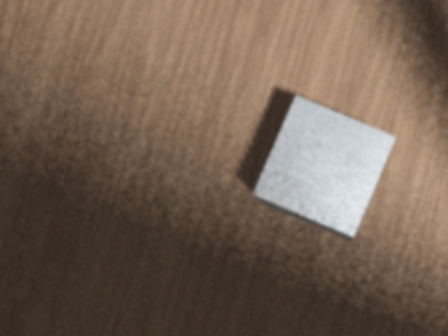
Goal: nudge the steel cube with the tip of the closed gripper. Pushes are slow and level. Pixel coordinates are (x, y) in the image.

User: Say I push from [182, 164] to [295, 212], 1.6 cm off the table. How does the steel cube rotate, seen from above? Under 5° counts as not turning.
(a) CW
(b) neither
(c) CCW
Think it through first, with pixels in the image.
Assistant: In the image, it goes mostly right.
The center of mass is at [324, 173].
The push's line passes below the center of mass.
Pushing right, below the center of mass, turns it counterclockwise.
Answer: c
